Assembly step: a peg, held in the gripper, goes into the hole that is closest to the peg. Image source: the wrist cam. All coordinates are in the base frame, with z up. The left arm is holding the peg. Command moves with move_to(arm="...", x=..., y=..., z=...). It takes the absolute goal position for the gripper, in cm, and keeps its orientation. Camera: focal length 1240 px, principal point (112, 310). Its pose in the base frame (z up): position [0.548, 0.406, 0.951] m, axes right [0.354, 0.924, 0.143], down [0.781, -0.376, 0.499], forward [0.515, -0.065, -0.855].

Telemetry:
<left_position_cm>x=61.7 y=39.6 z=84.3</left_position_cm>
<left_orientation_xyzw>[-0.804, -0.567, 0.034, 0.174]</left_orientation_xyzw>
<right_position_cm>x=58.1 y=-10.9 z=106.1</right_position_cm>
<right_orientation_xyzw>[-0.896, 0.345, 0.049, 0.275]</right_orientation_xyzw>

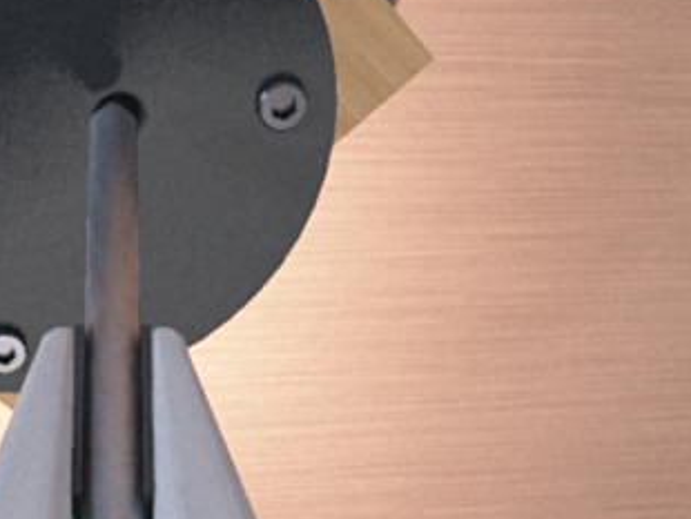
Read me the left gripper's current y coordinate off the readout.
39.6
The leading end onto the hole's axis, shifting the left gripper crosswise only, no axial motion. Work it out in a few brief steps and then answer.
Now at x=61.7 y=39.6 z=84.3
Move by x=0.4 y=0.0 z=0.0
x: 61.7 + 0.4 = 62.1
y: 39.6 + 0.0 = 39.6
z: 84.3 + 0.0 = 84.3
Final answer: move_to(arm="left", x=62.1, y=39.6, z=84.3)
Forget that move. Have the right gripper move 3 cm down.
move_to(arm="right", x=58.1, y=-10.9, z=103.1)
